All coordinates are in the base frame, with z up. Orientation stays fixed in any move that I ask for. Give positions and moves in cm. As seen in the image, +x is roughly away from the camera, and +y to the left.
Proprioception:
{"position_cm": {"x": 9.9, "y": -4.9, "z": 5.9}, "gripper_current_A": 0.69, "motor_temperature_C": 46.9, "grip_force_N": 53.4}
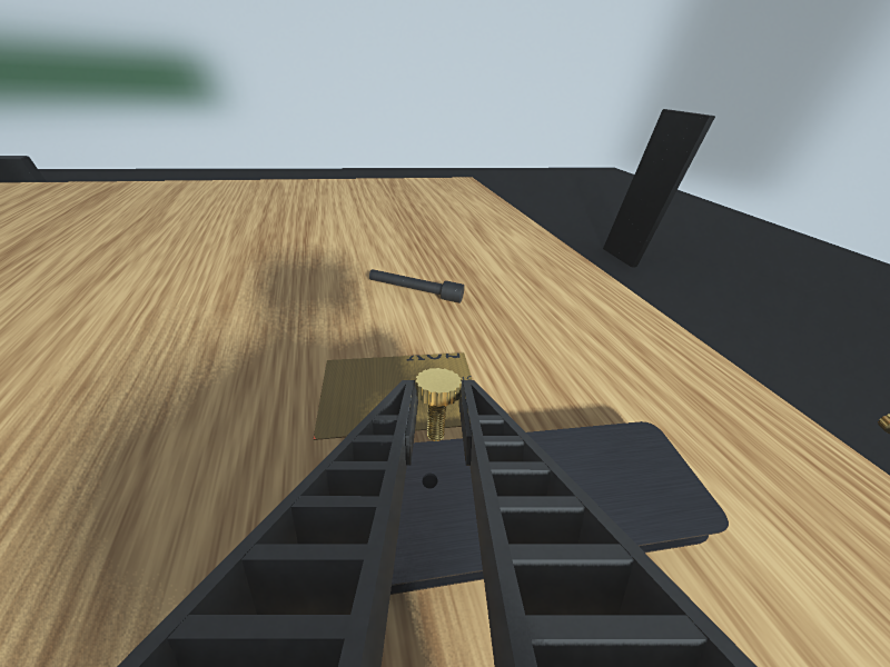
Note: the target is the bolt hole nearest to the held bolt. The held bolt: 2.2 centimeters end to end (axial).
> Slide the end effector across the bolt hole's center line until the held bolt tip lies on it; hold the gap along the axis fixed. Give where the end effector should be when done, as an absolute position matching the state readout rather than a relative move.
{"x": 9.8, "y": -4.9, "z": 5.9}
